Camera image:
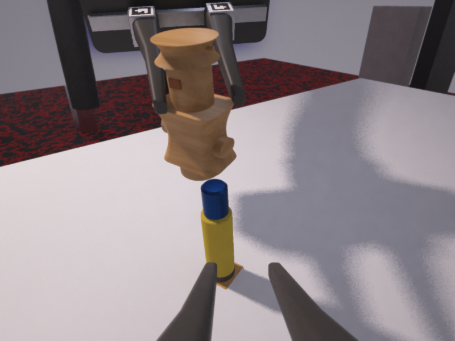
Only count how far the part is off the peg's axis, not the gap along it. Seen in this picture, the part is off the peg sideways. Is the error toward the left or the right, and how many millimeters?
Toward the left, 6.3 mm

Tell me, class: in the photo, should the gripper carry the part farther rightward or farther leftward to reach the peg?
It should carry it farther rightward.

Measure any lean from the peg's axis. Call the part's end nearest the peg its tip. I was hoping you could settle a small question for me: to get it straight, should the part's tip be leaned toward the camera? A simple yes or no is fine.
Yes

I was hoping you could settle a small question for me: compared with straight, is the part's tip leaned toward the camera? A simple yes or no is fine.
No
